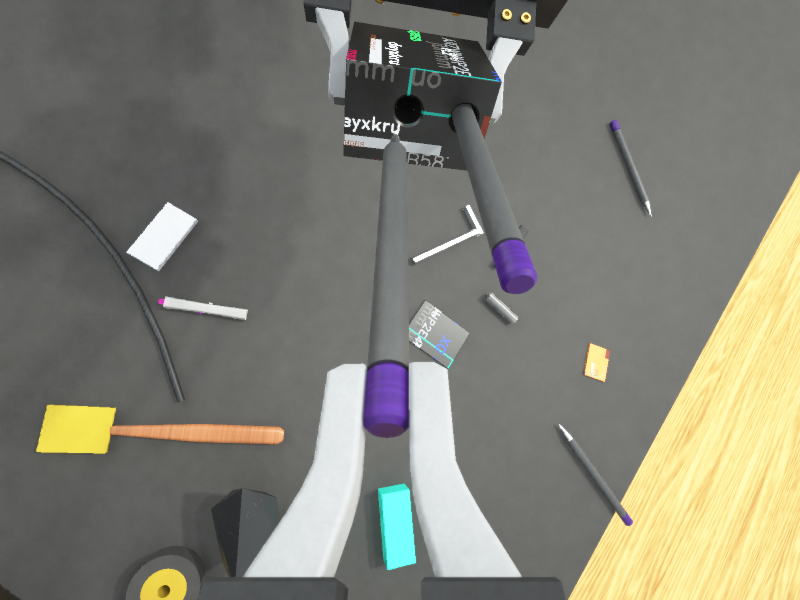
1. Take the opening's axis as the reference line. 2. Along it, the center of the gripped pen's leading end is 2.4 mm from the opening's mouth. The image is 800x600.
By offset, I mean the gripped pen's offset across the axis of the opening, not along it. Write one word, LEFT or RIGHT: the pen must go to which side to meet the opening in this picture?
RIGHT
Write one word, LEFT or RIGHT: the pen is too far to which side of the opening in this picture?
LEFT
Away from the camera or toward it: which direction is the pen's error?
Away from the camera.
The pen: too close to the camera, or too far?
Too far
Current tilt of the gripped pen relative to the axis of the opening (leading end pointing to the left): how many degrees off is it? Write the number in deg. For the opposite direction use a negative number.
-1.9
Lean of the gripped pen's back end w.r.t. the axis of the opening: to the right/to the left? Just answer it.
Left
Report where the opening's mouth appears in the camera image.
(408, 111)
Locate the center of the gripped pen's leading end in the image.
(395, 132)
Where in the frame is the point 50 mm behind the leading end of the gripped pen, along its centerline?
(393, 208)
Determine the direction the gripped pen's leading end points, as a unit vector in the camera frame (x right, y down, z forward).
[0.01, -0.74, 0.68]
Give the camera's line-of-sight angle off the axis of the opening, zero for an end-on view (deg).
21.5°
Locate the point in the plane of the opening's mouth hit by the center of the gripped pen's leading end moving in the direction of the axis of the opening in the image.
(395, 129)
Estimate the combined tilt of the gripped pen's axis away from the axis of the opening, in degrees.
2.0°
